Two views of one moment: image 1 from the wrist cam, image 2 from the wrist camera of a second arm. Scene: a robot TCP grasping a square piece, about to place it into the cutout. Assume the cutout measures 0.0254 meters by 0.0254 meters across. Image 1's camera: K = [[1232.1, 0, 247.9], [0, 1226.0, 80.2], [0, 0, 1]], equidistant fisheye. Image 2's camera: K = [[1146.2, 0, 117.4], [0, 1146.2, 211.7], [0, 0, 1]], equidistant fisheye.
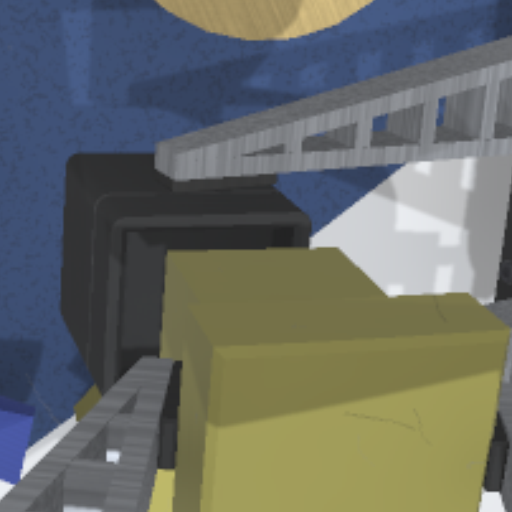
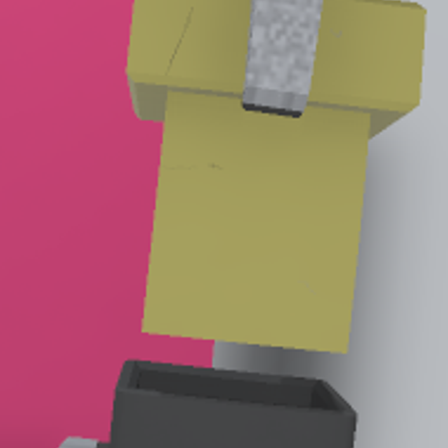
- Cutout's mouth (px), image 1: (208, 313)
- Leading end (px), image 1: (246, 330)
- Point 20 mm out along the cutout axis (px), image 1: (253, 370)
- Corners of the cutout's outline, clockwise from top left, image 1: (128, 234), (296, 229), (281, 383), (120, 395)
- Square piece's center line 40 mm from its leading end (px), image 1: (345, 468)
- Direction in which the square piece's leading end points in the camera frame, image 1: [-0.28, -0.22, 0.93]
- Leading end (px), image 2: (238, 337)
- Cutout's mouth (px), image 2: (232, 384)
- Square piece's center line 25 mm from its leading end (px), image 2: (258, 149)
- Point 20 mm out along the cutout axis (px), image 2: (249, 237)
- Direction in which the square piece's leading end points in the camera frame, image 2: [-0.11, 0.99, -0.05]
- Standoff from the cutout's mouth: 6.7 mm
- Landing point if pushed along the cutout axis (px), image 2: (232, 387)
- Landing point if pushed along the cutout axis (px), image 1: (232, 312)
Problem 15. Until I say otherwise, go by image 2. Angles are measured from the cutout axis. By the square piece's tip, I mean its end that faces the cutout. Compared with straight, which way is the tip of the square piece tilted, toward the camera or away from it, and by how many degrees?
Toward the camera, 3°
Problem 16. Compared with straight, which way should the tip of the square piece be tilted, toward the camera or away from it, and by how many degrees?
Away from the camera, 3°
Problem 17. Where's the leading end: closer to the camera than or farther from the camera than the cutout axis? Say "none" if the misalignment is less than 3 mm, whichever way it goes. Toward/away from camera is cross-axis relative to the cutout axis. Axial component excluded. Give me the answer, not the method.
Closer
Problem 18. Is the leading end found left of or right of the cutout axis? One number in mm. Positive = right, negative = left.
+0.1
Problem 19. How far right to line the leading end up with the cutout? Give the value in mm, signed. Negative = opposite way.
-0.1
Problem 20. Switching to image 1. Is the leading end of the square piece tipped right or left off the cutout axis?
Right
